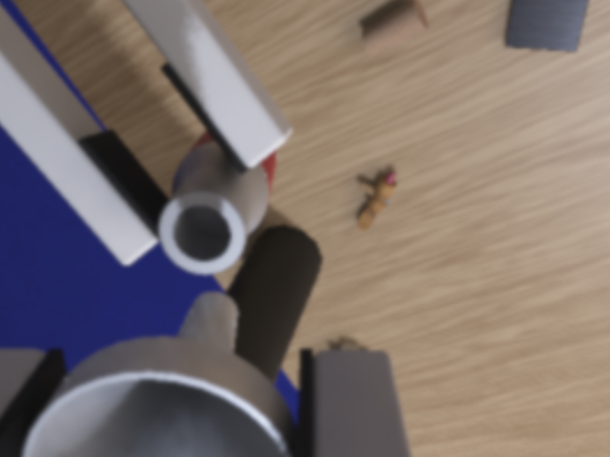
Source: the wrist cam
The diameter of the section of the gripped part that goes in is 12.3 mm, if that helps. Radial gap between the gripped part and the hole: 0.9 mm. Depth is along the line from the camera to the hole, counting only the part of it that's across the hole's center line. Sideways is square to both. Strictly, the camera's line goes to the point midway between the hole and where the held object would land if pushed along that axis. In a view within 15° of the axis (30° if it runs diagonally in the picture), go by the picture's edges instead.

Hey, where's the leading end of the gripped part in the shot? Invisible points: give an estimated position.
[214, 312]
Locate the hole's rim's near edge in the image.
[211, 207]
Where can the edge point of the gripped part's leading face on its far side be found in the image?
[207, 331]
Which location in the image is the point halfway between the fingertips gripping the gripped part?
[188, 408]
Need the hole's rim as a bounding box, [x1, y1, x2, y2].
[172, 204, 231, 262]
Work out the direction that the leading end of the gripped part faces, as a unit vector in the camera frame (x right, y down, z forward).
[-0.01, -0.49, 0.87]
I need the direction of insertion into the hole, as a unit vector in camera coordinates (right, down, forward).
[-0.01, -0.49, 0.87]
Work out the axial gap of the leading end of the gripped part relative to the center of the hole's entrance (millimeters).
22.1
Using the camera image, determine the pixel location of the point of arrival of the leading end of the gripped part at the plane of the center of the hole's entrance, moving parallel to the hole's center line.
[225, 275]
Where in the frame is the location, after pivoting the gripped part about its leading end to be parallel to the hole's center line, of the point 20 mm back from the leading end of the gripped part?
[201, 356]
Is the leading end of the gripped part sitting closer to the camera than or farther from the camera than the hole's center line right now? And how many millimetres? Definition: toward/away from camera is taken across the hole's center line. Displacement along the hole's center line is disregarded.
7.6 mm farther
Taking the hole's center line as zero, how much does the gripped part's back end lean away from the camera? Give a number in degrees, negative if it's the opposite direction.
0
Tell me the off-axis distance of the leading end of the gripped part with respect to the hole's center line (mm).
11.6
